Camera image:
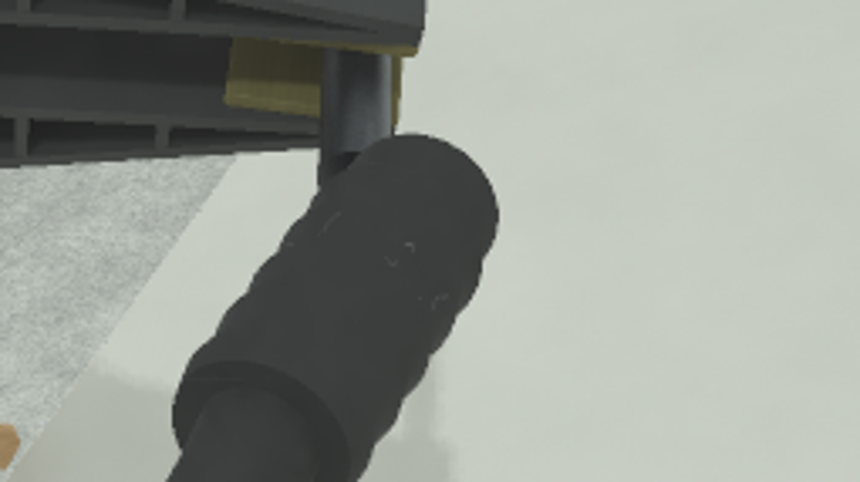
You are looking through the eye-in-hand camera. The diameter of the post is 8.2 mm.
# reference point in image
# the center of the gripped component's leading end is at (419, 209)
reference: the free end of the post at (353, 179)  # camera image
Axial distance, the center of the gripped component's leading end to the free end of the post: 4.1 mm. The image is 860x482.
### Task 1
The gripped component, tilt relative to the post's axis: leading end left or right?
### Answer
right
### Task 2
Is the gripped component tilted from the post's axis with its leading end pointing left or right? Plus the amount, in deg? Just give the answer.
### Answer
right, 21°
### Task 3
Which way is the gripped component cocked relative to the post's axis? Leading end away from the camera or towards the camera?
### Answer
away
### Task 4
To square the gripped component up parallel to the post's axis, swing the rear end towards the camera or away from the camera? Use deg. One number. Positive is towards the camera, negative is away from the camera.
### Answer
-12
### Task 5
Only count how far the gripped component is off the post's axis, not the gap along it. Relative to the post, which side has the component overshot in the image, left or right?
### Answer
Right
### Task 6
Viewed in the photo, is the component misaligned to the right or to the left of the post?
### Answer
Right
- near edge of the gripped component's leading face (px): (427, 133)
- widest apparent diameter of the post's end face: 74 px
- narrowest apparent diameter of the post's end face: 56 px
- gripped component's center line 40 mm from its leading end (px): (270, 424)
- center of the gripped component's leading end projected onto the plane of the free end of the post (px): (418, 182)
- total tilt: 24°
